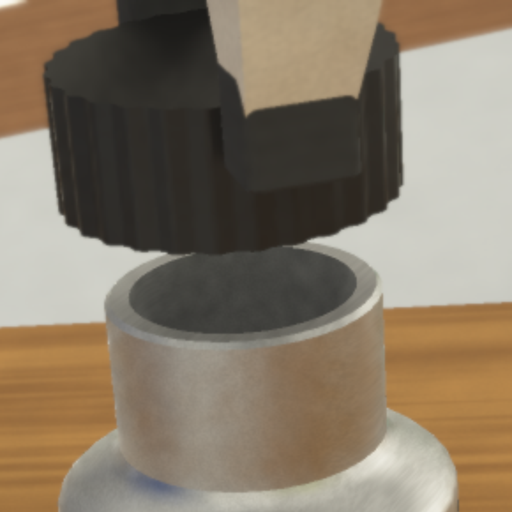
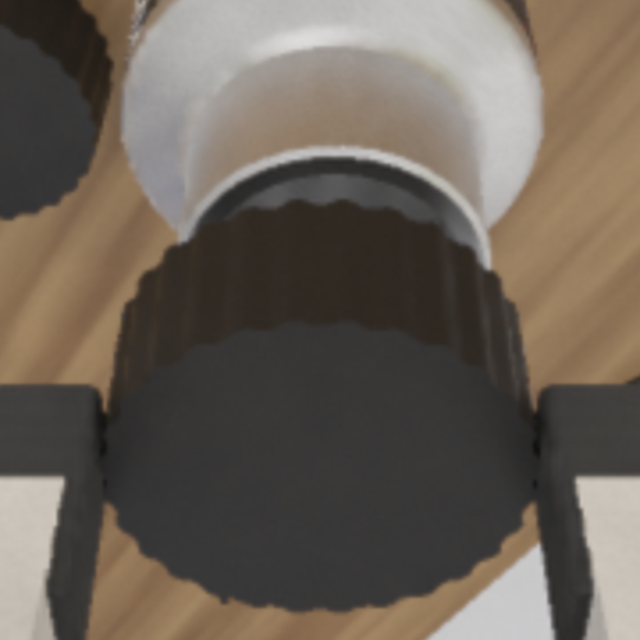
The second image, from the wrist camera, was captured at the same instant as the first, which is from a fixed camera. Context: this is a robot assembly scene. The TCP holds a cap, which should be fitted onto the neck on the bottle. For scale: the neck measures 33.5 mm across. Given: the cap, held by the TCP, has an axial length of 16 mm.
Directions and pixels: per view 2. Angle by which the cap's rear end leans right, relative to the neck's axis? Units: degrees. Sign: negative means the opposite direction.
0
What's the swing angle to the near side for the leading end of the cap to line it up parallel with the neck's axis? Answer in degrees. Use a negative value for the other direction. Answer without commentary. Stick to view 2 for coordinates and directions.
0
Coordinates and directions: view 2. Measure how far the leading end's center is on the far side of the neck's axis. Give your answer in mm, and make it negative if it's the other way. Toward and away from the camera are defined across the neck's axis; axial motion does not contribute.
0.3
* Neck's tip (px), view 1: [242, 287]
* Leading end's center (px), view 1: [230, 191]
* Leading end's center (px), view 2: [319, 355]
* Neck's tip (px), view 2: [333, 276]
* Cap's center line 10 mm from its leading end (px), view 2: [319, 430]
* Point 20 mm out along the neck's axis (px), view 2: [335, 416]
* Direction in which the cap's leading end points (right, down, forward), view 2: [0.00, -0.64, 0.77]
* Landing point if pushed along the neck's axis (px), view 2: [319, 278]
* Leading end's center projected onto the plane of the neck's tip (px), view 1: [236, 284]
